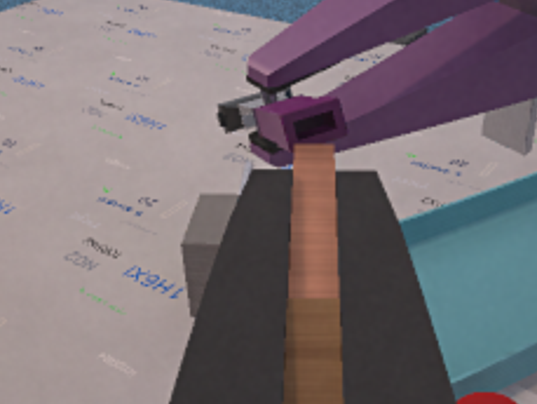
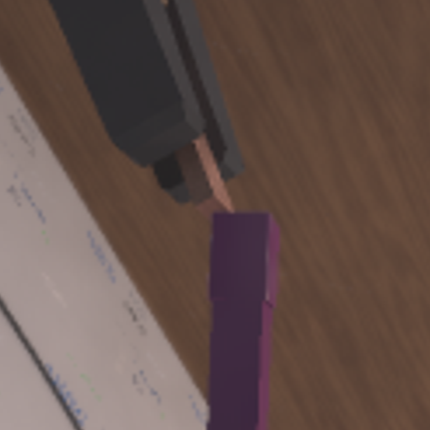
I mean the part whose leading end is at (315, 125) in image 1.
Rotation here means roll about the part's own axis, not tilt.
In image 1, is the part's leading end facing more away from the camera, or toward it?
Toward
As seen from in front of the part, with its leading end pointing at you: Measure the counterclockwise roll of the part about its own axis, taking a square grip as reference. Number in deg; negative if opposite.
9
